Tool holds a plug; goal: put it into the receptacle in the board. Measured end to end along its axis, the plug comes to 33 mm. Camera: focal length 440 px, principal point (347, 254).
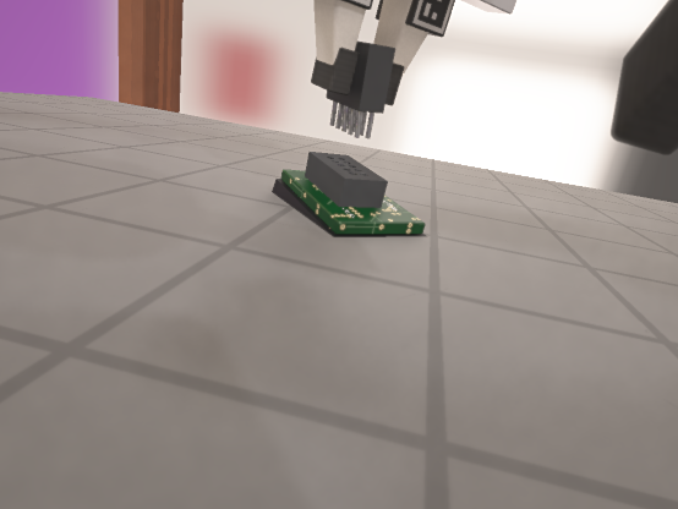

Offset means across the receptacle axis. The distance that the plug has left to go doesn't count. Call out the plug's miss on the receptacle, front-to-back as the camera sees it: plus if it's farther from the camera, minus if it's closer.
+3.8 mm

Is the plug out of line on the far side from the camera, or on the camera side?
On the far side from the camera, 3.8 mm.

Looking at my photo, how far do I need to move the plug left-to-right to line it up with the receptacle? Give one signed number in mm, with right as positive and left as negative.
+1.9 mm

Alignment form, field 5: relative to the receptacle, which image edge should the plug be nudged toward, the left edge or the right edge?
Right edge

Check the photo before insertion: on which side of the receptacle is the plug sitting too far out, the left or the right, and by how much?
The left, 1.9 mm

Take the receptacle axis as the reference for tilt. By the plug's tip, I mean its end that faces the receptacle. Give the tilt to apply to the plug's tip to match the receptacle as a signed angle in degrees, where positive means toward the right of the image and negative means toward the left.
-3°

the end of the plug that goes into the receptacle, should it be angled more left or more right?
left

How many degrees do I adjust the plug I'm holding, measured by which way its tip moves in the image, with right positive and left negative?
-3°
